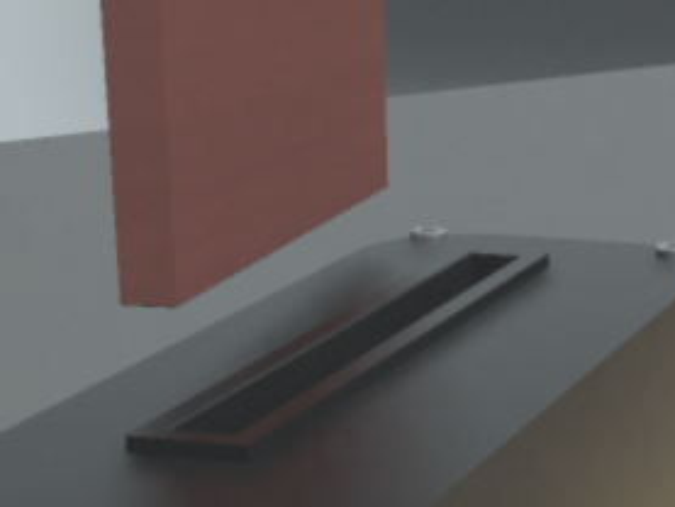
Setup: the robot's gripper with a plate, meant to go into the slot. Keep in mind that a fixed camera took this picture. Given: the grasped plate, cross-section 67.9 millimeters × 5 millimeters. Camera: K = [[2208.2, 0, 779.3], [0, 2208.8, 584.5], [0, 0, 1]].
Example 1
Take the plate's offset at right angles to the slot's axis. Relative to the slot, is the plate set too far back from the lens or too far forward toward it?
Too far back from the lens, 20.8 mm.

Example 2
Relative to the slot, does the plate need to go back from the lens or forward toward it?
Forward toward the lens, 20.8 mm.

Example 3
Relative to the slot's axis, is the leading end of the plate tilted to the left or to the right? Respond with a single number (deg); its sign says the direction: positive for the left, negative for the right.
+1

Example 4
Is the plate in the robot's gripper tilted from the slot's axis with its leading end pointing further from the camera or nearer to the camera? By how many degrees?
nearer, 1°

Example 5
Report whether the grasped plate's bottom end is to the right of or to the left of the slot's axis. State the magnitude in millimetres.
left, 8.6 mm

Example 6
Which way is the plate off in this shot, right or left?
It's off to the left.

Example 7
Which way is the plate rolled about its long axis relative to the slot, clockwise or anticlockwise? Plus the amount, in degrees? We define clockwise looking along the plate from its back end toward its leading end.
anticlockwise, 7°

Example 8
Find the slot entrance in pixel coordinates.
(370, 329)

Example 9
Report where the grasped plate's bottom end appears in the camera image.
(273, 238)

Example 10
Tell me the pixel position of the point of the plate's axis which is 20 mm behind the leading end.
(264, 32)

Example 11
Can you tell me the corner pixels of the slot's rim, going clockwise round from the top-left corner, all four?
(167, 429), (470, 252), (520, 255), (233, 434)

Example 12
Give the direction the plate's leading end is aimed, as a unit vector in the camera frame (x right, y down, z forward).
[-0.03, 0.95, 0.33]

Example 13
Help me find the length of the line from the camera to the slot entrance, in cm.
20.9 cm

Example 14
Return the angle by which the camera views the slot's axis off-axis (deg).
76°

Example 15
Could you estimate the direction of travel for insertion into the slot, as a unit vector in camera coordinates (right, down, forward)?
[-0.02, 0.94, 0.35]

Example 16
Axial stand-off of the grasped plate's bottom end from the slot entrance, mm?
4.5 mm
